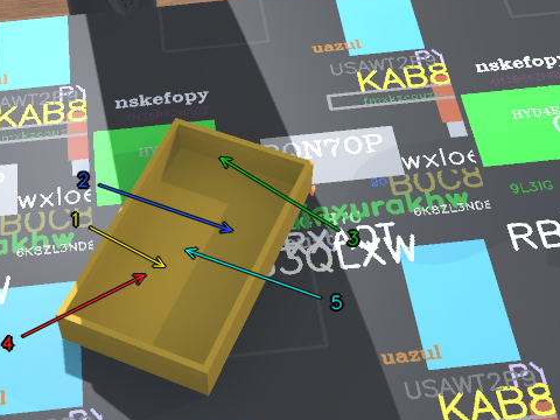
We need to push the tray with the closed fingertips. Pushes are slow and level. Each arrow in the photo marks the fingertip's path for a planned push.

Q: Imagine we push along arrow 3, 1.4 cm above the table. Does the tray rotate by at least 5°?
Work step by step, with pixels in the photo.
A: The push goes from [338, 230] to [220, 158].
In the photo, it goes mostly left.
The center of mass is at [191, 252]. Projected to the push's height, it's at [190, 246].
The push's line passes above the center of mass.
Pushing left, above the center of mass, turns it counterclockwise.
Answer: Yes.
